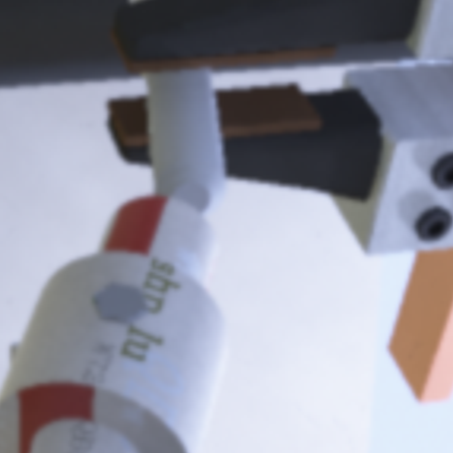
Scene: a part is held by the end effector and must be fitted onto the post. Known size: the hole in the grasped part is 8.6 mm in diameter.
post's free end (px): [191, 199]
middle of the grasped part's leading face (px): [161, 241]
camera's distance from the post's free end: 13.8 cm
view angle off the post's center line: 33.7°
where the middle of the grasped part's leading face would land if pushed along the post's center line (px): [159, 216]
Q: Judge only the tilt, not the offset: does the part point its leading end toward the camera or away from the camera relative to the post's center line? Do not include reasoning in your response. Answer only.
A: toward
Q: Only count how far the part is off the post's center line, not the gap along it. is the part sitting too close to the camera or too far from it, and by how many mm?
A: too far from the camera, 1.6 mm
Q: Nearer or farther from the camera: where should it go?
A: nearer
